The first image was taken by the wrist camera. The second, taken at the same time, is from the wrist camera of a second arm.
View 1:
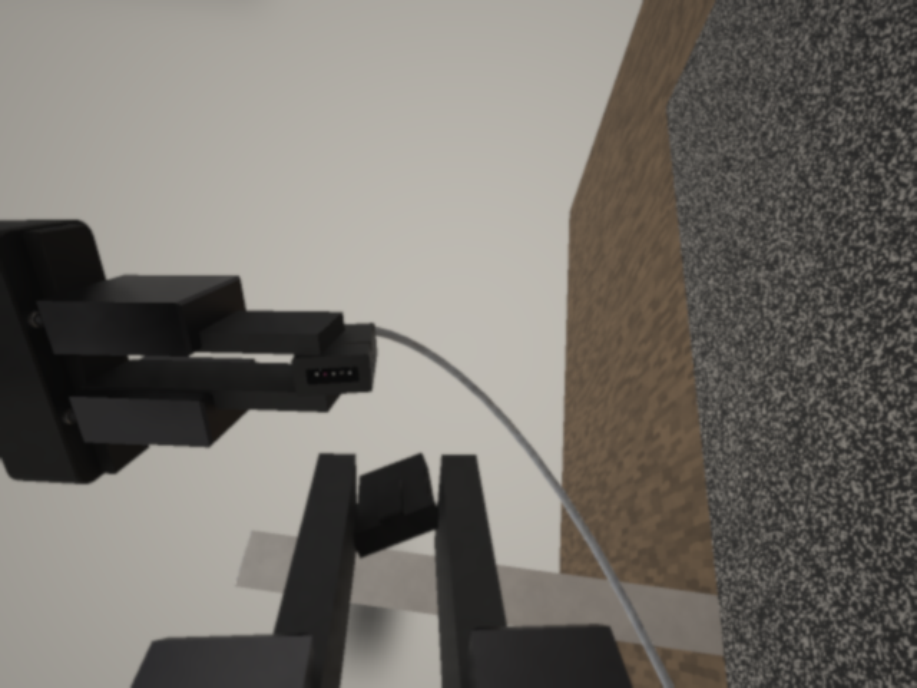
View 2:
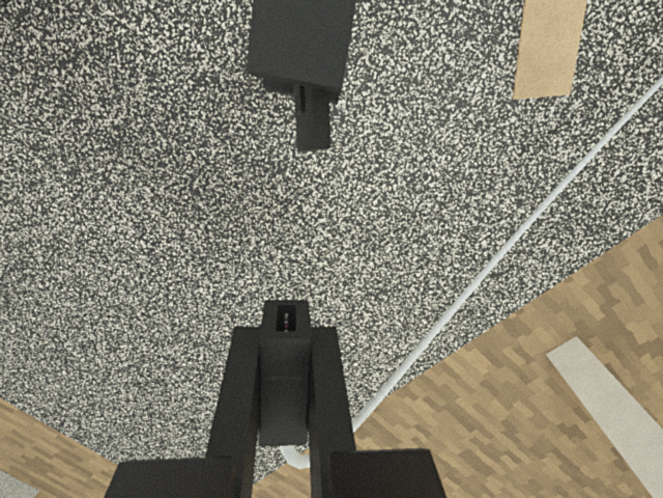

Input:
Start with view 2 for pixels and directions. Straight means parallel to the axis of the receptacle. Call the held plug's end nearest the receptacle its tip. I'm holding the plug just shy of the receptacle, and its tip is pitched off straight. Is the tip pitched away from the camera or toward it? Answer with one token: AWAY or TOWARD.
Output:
TOWARD

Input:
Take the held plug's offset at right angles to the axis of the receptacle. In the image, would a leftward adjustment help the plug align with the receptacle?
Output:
Yes

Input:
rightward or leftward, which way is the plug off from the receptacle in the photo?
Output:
rightward

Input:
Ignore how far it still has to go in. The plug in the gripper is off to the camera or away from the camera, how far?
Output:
Away from the camera, 19.3 mm.

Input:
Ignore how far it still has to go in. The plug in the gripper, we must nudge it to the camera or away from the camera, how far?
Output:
To the camera, 19.3 mm.

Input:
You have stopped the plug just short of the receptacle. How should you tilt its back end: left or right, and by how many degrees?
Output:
Right, 5°

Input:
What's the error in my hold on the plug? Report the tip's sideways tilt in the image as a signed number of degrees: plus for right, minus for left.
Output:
5°
